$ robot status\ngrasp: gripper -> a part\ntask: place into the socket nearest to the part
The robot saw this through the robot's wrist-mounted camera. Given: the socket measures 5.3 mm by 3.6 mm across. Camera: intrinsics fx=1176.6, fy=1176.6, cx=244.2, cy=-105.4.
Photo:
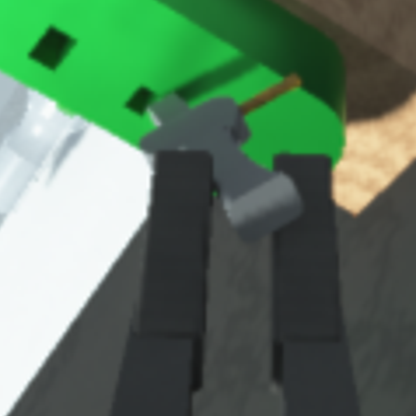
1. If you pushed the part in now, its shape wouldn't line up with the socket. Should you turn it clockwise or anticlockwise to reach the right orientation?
Turn it anticlockwise.

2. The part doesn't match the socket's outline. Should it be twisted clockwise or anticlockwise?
anticlockwise

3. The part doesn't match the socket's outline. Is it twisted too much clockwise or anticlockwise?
clockwise

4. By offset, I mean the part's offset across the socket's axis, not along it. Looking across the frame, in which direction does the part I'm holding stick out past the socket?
To the right.

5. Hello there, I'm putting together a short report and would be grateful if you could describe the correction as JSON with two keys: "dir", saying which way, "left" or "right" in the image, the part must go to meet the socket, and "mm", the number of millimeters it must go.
{"dir": "left", "mm": 3.6}

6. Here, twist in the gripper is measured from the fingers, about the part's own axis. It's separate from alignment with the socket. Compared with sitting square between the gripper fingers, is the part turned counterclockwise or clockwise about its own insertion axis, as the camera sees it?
Counterclockwise

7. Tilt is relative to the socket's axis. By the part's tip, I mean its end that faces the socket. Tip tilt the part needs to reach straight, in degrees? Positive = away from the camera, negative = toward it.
-33°

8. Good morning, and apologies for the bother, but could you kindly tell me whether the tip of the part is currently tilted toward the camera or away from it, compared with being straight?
Away

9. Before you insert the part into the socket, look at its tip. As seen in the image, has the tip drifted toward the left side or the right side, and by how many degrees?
The left side, 10 degrees

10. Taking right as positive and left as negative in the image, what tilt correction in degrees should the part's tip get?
10°
